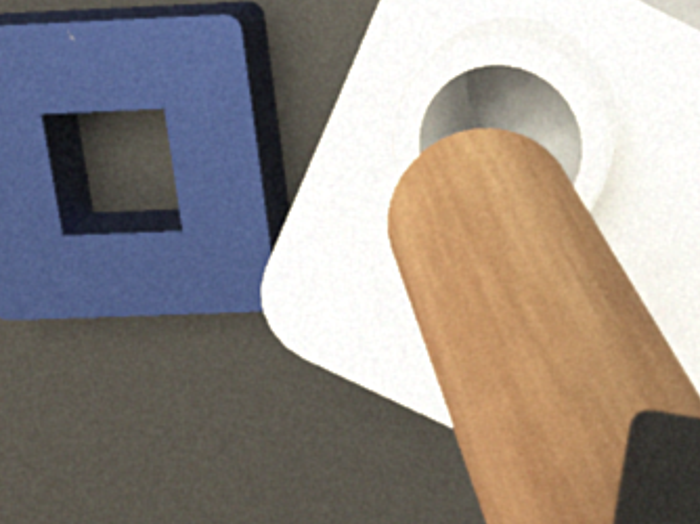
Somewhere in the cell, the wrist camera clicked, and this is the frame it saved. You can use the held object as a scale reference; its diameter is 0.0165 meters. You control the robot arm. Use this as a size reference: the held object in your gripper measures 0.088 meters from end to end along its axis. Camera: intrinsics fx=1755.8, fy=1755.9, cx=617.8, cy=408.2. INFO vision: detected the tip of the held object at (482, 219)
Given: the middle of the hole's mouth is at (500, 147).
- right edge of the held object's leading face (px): (575, 208)
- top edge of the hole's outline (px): (498, 64)
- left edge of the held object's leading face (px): (386, 230)
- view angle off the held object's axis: 26°
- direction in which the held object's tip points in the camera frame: [-0.25, -0.49, 0.83]
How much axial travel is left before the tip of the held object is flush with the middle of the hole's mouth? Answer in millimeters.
Hard to tell when looking along the axis: about 13 to 32 mm. A look from the side would settle it.
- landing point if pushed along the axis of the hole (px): (521, 143)
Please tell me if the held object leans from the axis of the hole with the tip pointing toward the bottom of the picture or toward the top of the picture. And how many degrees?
9° up
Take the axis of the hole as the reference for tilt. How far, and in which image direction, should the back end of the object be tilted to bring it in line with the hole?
18° to the left
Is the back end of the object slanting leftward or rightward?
It slants rightward.
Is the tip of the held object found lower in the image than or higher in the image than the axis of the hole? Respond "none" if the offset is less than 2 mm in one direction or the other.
none
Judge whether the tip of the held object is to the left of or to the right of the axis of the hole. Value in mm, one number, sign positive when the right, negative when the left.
2.2
